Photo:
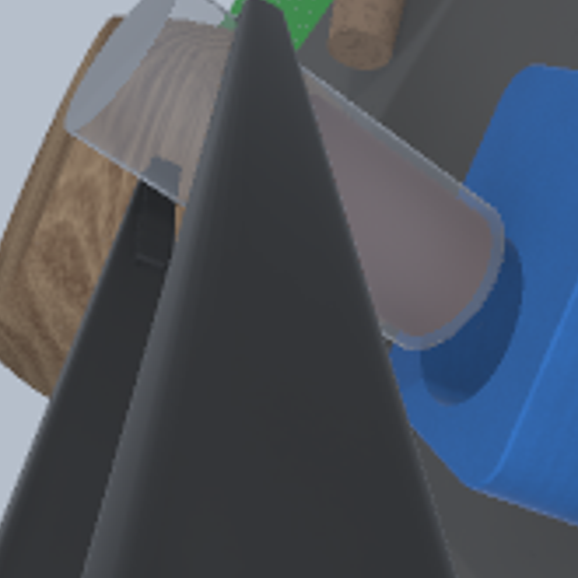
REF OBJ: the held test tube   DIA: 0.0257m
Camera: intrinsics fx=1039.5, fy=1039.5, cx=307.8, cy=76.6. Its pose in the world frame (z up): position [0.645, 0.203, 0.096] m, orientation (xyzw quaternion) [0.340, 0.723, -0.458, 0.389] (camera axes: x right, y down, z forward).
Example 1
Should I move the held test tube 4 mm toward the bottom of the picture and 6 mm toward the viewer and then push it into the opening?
No. Swing the held test tube's tail end 10.3° toward the bottom of the picture and 6.8° away from the viewer, pivoting on its tip. Then make that move, and push it straight in.
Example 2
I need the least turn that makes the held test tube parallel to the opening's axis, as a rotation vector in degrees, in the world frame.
[2, 12, 0]
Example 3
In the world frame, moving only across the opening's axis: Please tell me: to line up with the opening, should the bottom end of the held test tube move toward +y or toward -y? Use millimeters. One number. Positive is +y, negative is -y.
7
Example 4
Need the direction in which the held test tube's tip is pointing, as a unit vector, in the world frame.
[0.21, -0.03, -0.98]
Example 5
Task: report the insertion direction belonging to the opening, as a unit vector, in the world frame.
[0.00, 0.00, -1.00]
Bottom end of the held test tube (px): [447, 276]
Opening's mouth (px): [469, 317]
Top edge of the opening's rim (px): [499, 234]
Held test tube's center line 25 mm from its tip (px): [327, 193]
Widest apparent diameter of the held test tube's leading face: 149 px
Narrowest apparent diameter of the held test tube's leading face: 83 px
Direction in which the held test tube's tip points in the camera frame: [0.75, 0.56, 0.36]
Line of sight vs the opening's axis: 61.0°
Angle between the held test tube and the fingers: 91.4°
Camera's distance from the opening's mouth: 16.2 cm
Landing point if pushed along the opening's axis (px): [461, 282]
